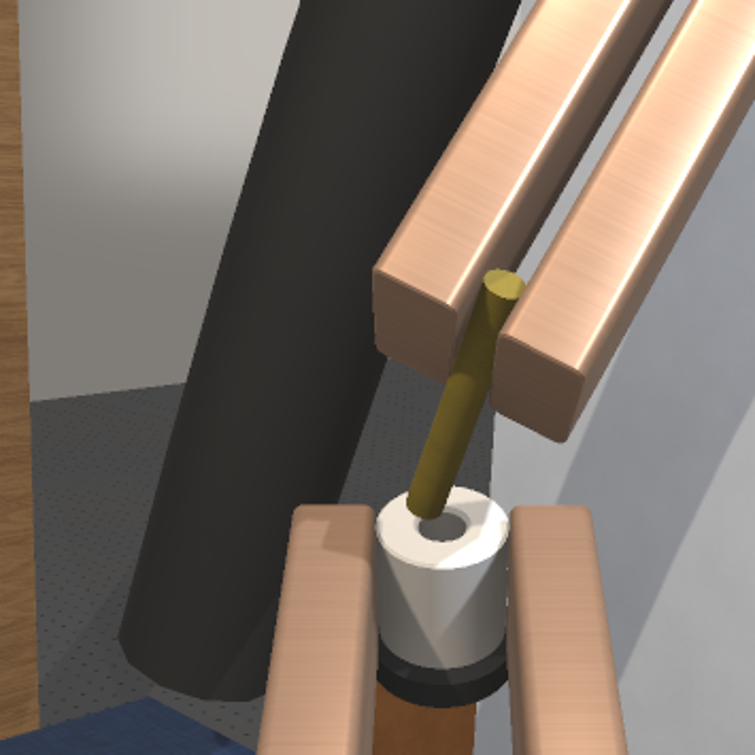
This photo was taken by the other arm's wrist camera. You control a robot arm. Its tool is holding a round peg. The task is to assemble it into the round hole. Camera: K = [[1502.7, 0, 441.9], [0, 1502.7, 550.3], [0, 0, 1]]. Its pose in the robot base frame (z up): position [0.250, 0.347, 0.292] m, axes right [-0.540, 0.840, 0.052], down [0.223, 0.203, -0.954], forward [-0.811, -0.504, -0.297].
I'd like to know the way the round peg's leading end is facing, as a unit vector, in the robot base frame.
[-0.30, -0.44, -0.85]
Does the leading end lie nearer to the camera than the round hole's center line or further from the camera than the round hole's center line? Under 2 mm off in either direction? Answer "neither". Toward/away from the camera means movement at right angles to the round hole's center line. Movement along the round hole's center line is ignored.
neither
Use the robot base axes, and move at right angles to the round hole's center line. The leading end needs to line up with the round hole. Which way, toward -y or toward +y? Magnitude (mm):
+y, 2.1 mm
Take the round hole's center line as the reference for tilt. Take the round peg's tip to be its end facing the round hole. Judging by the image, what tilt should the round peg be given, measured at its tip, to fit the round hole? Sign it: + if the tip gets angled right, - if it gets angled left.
15°
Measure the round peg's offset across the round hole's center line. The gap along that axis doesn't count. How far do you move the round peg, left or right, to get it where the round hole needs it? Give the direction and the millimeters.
2.3 mm right
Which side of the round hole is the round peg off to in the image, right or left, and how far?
Left, 2.3 mm
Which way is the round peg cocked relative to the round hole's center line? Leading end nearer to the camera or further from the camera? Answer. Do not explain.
Further
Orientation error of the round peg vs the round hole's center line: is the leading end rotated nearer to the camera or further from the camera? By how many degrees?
Further, 9°
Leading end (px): (424, 505)
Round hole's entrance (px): (442, 523)
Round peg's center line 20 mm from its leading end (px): (465, 393)
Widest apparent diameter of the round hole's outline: 49 px
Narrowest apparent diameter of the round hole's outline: 30 px
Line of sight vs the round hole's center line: 52°
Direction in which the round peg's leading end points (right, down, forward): [-0.25, 0.65, 0.72]
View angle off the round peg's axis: 46°
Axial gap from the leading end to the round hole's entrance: 2.8 mm
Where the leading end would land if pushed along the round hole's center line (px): (424, 522)
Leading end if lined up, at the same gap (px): (442, 506)
